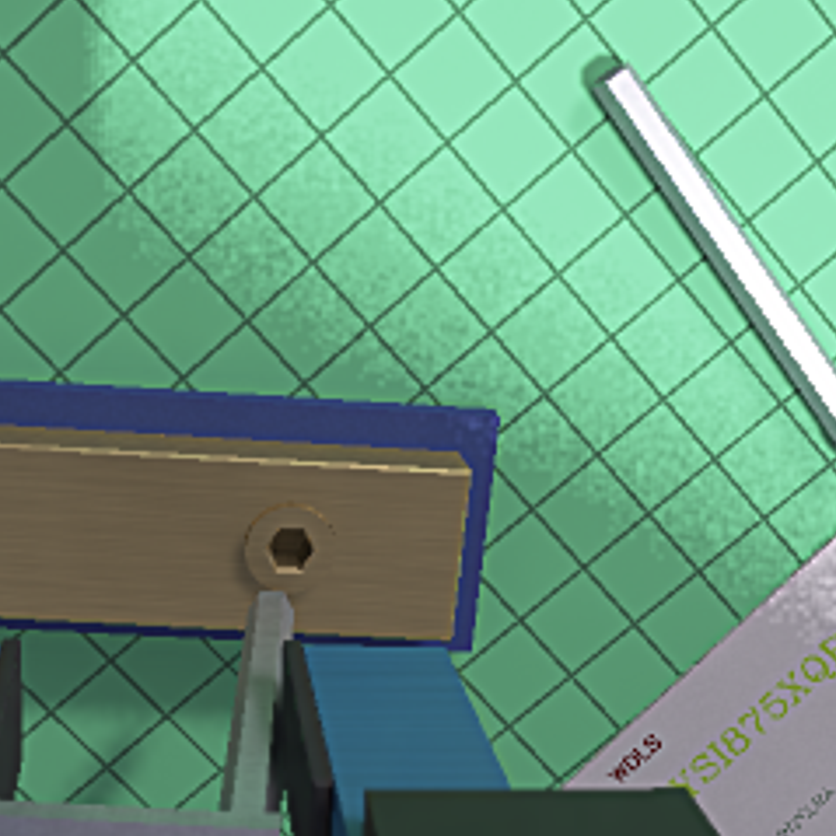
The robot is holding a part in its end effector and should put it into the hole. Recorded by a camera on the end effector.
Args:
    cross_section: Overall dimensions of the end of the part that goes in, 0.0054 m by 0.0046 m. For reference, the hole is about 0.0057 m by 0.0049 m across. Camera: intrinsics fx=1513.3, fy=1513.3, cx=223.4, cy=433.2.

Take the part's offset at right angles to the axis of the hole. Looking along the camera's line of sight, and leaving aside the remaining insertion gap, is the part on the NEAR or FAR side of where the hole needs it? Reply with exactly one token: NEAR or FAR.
FAR

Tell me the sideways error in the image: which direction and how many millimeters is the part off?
Left, 3.8 mm

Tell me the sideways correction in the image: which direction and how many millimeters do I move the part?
Right, 3.8 mm

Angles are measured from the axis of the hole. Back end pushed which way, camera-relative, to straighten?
Away from the camera.

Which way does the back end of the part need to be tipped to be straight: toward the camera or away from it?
The back end needs to be tipped away from the camera.
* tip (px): (271, 608)
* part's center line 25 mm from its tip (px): (262, 688)
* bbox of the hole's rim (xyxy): [268, 530, 312, 570]
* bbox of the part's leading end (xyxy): [249, 589, 292, 628]
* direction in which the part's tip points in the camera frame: [0.06, -0.21, 0.98]
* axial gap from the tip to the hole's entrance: 5.2 mm
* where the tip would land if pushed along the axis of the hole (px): (267, 593)
